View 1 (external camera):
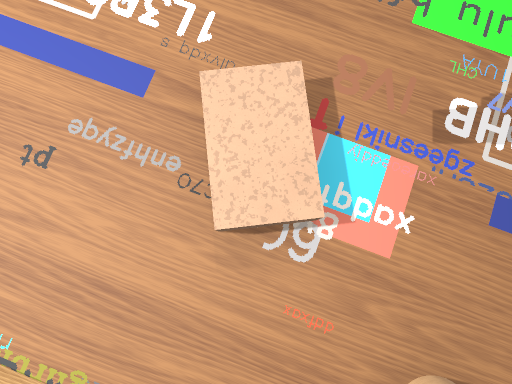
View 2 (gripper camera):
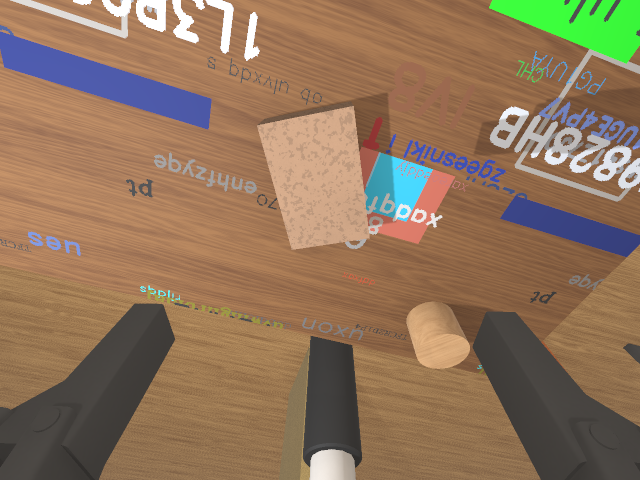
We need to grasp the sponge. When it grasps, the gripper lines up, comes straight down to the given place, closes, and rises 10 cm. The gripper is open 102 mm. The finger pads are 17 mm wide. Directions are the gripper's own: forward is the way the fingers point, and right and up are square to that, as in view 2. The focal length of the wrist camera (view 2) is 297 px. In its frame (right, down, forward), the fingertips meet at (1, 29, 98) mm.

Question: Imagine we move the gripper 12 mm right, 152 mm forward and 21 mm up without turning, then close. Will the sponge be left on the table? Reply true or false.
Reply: true

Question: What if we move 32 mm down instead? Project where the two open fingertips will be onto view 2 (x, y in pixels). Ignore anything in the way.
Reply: (190, 382) and (454, 390)

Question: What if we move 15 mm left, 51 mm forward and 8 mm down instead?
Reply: (189, 256) and (397, 260)
